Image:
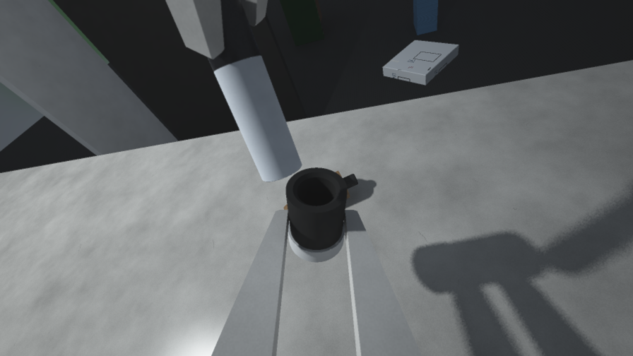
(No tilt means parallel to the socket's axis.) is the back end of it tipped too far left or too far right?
left
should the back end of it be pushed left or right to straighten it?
right
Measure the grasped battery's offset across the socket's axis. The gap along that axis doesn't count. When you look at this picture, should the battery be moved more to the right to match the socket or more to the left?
right
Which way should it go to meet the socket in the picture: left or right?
Right
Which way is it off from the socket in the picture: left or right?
Left
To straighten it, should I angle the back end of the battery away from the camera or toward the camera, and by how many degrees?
Toward the camera, 23 degrees
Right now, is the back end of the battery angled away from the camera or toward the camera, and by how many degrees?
Away from the camera, 23 degrees
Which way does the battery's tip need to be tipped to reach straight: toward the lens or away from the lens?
Away from the lens, by 23°.
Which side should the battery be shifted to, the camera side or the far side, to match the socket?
The far side, 7.8 mm.
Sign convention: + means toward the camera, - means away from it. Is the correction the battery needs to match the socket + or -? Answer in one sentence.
The correction is -.
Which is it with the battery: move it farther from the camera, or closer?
Move it farther from the camera, 7.8 mm.
